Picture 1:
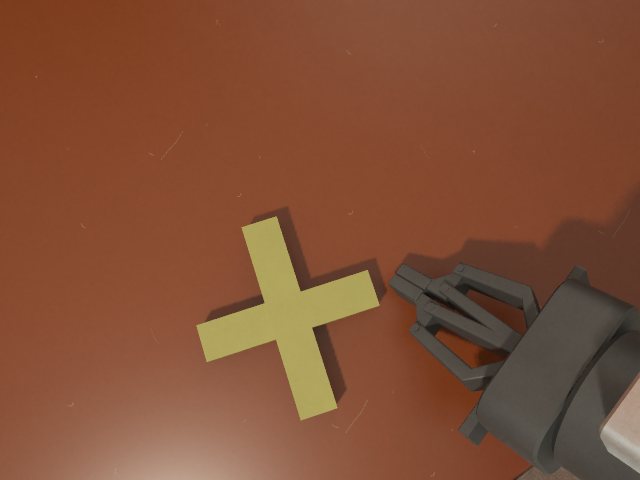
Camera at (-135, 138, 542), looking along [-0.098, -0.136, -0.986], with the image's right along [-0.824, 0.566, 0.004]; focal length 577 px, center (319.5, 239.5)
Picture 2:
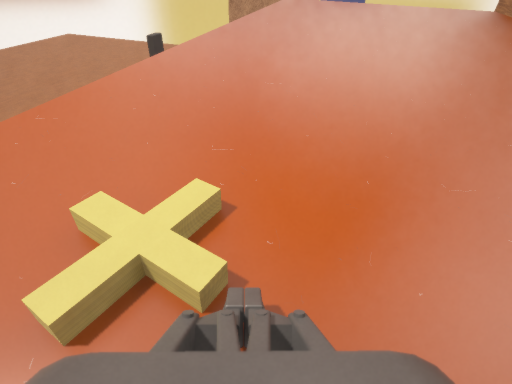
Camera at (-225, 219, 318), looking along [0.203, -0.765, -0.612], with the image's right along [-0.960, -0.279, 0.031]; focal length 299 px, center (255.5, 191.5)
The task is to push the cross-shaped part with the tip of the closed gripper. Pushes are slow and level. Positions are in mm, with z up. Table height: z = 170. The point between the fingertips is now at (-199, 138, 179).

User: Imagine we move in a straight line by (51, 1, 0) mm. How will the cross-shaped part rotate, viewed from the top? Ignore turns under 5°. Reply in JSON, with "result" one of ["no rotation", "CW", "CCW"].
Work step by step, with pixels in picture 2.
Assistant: The push goes from (244, 305) to (153, 282).
In picture 2, it goes mostly left.
The center of mass is at (144, 243).
The push's line passes below the center of mass.
Pushing left, below the center of mass, turns it clockwise.
Answer: {"result": "CW"}

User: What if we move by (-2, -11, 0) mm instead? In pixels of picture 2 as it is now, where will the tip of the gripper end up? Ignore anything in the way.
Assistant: (254, 289)

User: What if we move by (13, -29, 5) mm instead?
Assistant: (239, 251)

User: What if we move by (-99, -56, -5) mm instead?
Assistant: (431, 274)

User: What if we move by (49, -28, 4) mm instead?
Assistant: (181, 239)

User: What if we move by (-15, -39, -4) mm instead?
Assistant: (287, 260)
